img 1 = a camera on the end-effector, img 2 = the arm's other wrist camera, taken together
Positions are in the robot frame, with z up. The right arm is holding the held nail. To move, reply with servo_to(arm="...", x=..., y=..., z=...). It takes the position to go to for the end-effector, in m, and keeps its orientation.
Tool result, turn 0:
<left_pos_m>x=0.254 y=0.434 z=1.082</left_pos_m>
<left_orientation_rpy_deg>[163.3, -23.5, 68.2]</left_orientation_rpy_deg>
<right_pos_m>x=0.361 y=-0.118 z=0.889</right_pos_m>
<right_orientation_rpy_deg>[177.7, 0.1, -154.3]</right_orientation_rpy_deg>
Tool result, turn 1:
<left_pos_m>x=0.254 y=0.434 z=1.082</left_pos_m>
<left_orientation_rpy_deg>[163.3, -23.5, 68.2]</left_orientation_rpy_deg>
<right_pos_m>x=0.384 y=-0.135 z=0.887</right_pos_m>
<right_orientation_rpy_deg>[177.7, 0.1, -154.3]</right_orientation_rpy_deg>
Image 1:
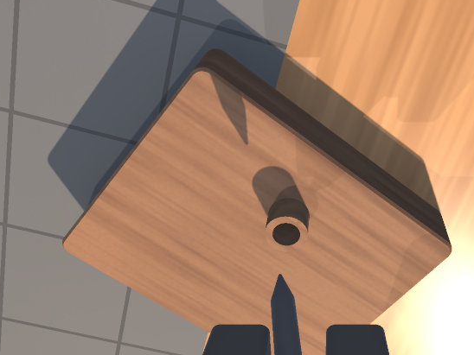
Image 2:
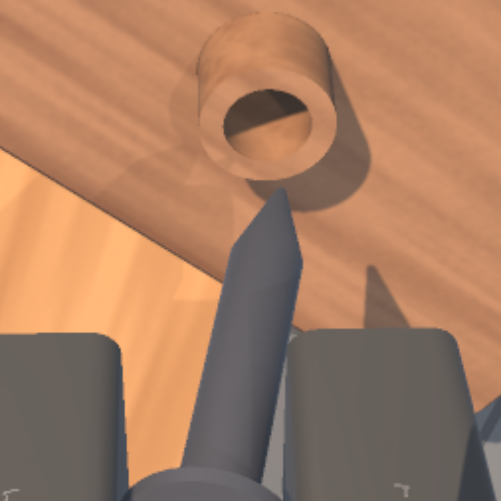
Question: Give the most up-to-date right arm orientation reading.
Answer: [177.7, 0.1, -154.3]

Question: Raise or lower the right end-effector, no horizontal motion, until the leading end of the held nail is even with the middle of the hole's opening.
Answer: servo_to(arm="right", x=0.384, y=-0.135, z=0.877)

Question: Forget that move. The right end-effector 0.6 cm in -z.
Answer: servo_to(arm="right", x=0.384, y=-0.135, z=0.881)
